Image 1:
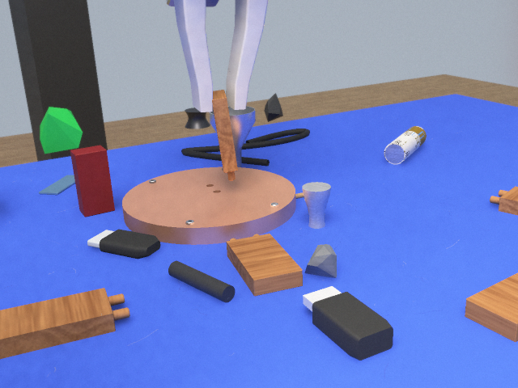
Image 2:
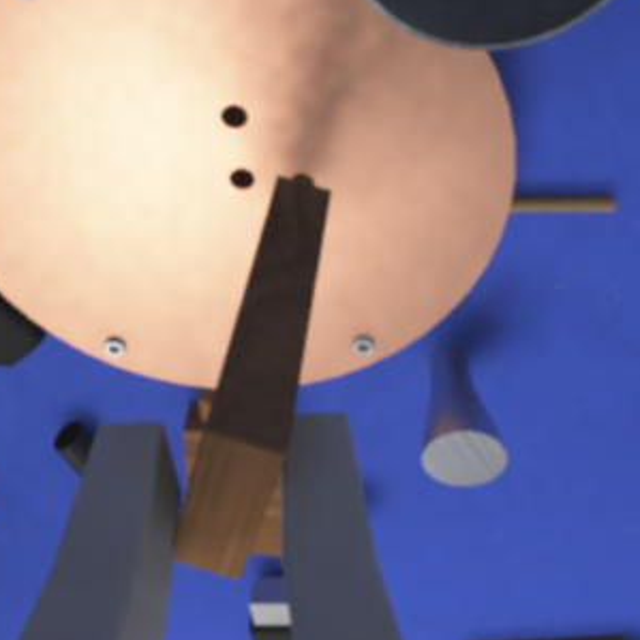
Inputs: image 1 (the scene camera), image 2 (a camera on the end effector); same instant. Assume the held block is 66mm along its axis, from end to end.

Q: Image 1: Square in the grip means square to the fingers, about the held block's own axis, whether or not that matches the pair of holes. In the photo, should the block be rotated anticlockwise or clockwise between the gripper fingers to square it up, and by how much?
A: It should be rotated 18° anticlockwise between the fingers.
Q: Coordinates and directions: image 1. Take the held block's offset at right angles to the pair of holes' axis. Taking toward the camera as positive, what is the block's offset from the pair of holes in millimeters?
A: 5 mm
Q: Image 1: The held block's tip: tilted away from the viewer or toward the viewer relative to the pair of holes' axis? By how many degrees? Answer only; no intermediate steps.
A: 1° away
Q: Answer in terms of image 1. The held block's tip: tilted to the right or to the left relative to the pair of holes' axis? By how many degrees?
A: 5° right
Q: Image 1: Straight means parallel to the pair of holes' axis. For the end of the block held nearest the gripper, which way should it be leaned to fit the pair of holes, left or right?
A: right
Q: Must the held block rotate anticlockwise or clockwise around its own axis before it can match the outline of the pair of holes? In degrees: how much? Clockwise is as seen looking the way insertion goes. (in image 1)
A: 18° anticlockwise
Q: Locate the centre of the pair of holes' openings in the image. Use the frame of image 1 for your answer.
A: [213, 188]
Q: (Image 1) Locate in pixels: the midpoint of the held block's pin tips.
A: [231, 176]
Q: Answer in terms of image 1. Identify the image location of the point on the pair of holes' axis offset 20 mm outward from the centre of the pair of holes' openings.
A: [211, 164]
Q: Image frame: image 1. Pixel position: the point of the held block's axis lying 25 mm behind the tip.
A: [226, 146]
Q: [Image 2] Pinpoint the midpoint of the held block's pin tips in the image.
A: [293, 212]
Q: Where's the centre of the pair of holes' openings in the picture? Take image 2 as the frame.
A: [238, 148]
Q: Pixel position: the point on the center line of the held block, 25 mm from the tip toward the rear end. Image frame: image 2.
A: [273, 295]
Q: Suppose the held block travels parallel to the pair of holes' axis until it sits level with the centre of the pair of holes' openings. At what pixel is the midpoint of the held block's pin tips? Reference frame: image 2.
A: [295, 182]
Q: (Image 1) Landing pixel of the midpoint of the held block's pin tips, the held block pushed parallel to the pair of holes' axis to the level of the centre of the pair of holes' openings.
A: [232, 189]
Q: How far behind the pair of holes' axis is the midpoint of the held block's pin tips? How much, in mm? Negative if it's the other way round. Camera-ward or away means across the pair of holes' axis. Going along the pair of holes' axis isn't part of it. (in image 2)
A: 7
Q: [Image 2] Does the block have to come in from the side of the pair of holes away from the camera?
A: Yes
